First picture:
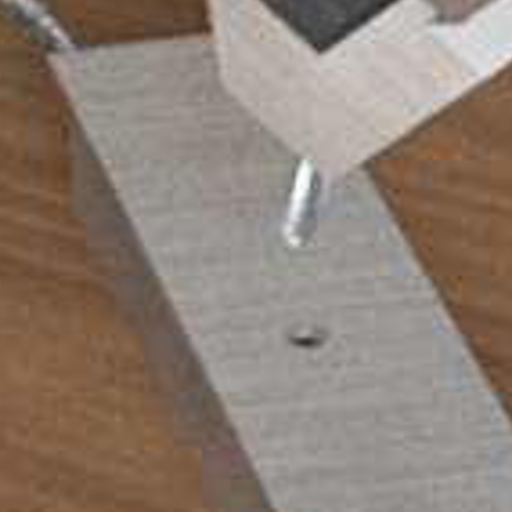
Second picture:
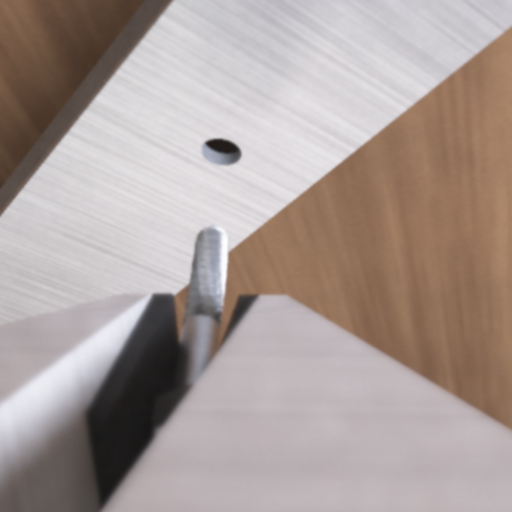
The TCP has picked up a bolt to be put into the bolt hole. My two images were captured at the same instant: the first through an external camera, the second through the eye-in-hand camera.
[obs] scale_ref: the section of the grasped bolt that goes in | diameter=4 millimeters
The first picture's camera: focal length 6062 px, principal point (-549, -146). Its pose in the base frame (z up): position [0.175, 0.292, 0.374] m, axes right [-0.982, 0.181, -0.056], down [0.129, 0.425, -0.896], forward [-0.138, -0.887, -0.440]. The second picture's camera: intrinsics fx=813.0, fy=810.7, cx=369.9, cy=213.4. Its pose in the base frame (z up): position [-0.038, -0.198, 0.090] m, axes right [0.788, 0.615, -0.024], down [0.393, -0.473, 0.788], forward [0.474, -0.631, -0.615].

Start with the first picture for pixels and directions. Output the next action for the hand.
Swing the bolt's rear end 12° left and 17° to the far side, pivoting on its tip. Shift the bolt 1.4 mm right. Then slide it straight in.
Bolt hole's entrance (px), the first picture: (305, 334)
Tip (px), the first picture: (293, 232)
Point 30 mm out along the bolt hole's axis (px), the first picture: (307, 98)
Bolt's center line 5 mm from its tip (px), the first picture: (303, 201)
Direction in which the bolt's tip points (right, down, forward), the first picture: [-0.12, 0.71, 0.69]
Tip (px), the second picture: (212, 238)
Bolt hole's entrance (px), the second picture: (221, 152)
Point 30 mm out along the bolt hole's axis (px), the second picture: (182, 360)
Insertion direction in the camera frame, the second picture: [0.02, -0.79, 0.61]
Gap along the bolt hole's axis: 12.9 mm
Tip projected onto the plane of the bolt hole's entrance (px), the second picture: (226, 159)
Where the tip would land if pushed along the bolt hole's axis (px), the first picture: (293, 332)
